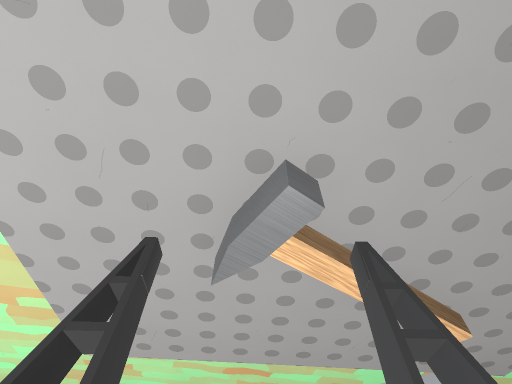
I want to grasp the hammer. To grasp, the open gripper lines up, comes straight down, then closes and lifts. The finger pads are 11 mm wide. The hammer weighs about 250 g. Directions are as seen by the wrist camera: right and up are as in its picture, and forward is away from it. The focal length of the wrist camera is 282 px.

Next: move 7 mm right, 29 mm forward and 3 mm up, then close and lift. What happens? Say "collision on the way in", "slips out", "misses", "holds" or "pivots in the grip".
holds

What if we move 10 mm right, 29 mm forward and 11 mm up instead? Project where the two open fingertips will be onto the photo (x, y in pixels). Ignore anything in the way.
(196, 215) and (351, 219)
